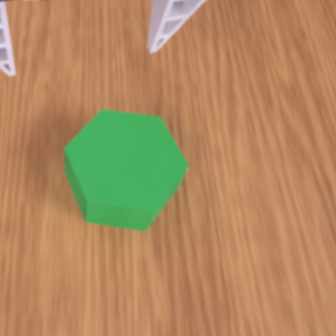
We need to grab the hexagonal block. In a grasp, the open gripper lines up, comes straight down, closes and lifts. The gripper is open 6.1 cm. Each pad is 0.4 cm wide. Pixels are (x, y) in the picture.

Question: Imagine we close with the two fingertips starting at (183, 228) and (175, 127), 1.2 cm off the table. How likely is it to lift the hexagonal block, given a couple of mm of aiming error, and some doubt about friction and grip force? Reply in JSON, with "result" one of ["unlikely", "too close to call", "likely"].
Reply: {"result": "unlikely"}
